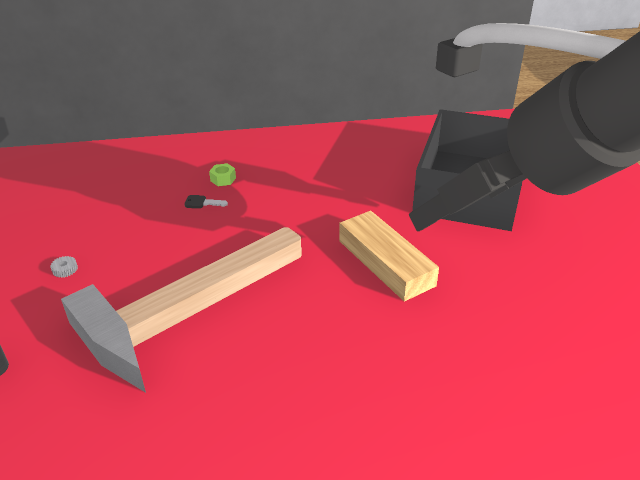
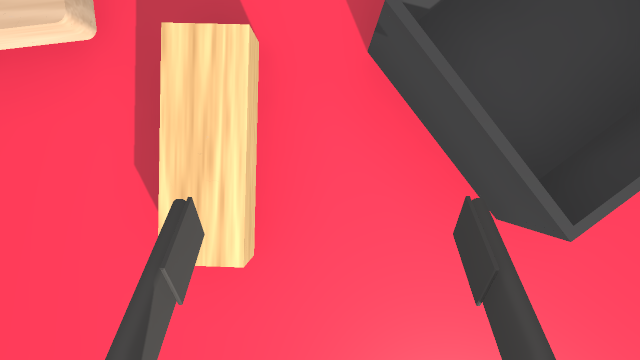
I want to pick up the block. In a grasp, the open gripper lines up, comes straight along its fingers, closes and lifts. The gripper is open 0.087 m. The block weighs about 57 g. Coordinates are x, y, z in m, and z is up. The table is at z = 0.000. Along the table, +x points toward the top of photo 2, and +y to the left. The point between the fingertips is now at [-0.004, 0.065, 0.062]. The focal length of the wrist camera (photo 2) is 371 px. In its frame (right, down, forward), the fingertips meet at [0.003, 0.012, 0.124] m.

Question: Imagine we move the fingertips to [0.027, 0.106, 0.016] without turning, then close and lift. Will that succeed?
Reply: Yes.

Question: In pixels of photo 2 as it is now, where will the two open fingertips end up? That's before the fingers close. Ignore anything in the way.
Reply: [144, 135] and [333, 133]

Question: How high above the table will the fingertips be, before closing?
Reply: 0.016 m

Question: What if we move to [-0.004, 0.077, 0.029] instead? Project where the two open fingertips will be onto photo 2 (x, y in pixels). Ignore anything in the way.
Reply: [196, 205] and [401, 205]
